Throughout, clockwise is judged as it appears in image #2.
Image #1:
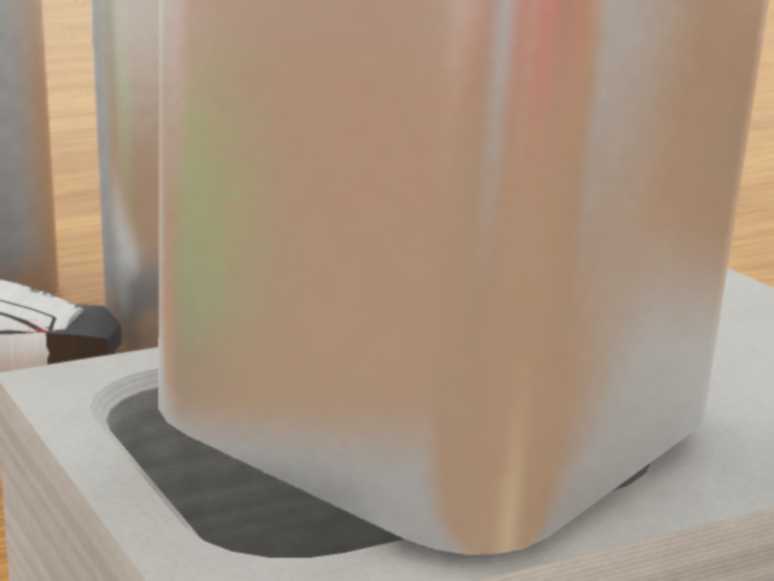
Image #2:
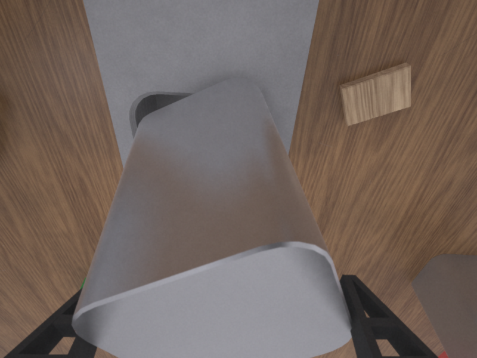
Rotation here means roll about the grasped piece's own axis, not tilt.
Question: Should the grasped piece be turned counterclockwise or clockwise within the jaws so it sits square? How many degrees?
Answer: Clockwise, 24°
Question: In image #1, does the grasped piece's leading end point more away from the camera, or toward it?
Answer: Away
